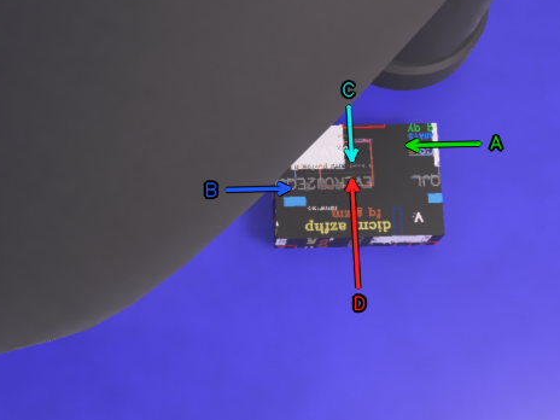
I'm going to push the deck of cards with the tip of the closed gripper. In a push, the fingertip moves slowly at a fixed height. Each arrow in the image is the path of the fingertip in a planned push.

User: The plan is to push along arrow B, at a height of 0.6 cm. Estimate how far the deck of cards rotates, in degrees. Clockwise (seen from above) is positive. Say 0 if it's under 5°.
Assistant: 0

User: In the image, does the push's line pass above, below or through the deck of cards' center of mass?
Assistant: Through it

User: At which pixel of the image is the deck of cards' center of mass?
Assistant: (354, 186)

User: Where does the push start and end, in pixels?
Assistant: From (227, 189) to (288, 188)
